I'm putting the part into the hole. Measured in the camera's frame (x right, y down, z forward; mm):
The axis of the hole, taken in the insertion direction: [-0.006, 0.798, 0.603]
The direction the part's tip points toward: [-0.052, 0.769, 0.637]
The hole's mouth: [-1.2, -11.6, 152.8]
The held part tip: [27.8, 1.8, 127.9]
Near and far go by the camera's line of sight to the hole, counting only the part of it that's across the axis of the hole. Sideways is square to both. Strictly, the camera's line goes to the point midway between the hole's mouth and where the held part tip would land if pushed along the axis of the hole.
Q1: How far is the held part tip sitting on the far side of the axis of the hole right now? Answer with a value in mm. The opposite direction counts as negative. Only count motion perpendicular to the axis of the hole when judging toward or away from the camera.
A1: -24
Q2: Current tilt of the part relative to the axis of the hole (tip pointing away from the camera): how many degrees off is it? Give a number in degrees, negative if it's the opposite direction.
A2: 2
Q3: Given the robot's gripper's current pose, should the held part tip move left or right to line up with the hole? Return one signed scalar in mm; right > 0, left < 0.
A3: -32
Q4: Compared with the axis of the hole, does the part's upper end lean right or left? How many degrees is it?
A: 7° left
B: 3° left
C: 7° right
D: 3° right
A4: D
